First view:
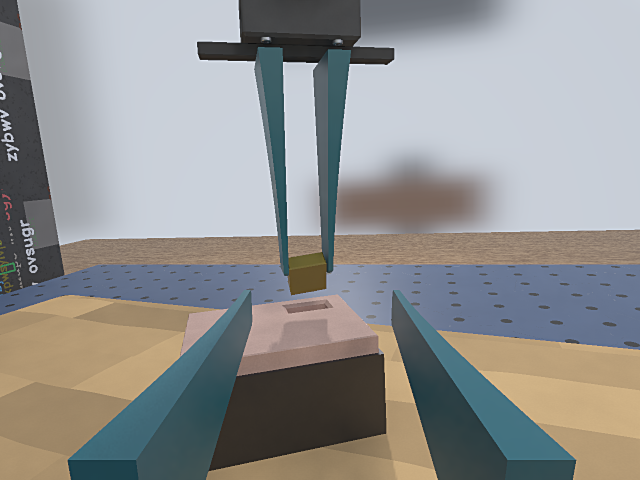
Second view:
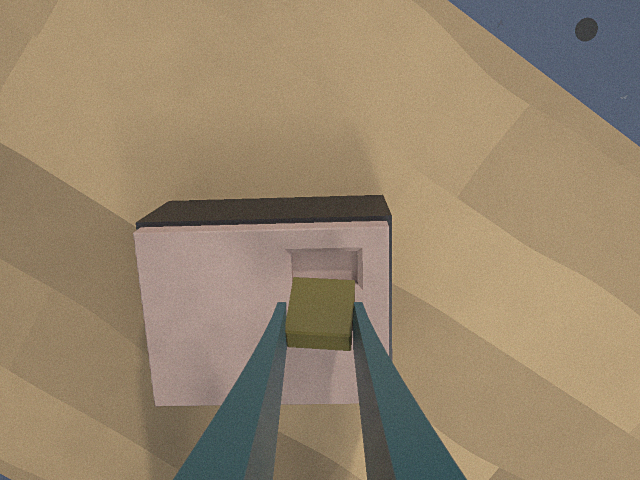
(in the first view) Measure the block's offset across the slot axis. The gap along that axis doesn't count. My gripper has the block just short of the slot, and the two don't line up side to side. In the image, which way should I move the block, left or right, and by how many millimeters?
Left, 1 mm
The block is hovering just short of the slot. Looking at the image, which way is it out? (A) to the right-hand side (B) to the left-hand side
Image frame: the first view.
A
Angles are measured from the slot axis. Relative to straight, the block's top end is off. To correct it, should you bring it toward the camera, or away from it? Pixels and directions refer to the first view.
away
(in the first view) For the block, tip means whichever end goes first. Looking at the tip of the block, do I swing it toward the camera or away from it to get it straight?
Toward
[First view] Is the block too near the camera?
Yes
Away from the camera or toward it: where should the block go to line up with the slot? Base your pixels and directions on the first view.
Away from it
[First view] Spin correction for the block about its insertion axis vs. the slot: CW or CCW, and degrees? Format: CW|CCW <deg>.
CCW 2
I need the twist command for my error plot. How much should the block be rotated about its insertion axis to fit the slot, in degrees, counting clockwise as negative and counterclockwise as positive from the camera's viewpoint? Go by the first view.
2°
